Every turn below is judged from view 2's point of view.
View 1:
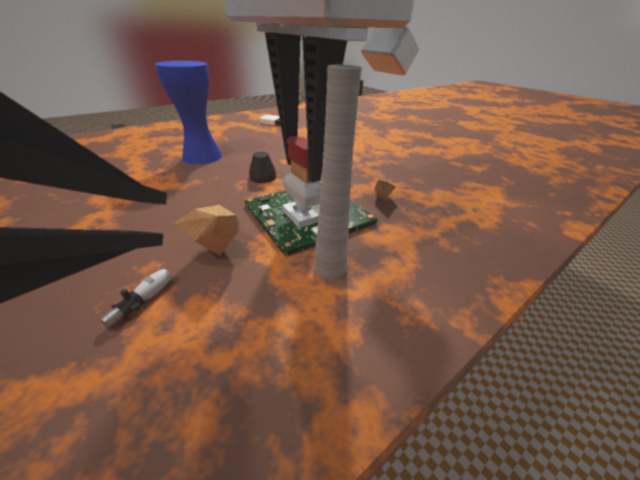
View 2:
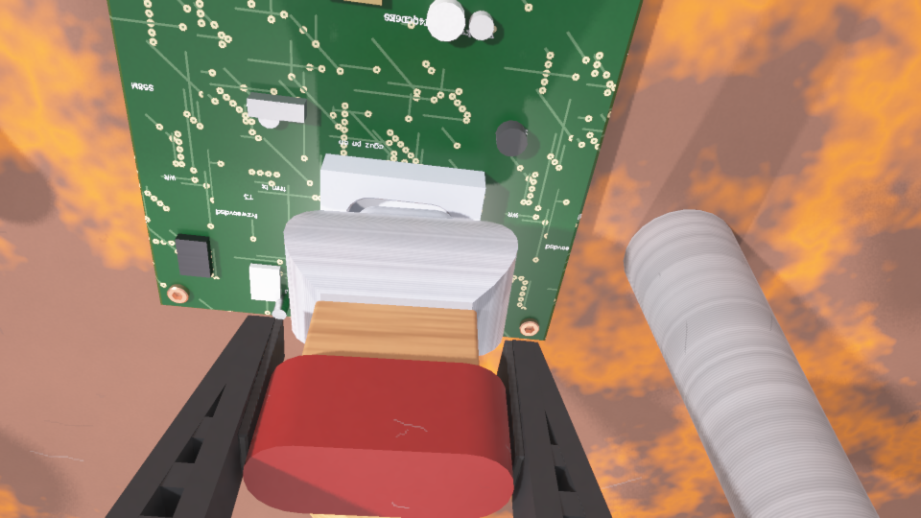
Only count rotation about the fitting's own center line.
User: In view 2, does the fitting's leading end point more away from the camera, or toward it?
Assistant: away
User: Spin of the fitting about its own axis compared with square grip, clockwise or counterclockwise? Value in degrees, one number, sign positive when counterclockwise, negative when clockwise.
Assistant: 2.7
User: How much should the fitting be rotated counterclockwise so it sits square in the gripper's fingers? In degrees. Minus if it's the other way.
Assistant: -2.7
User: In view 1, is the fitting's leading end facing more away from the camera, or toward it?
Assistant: away
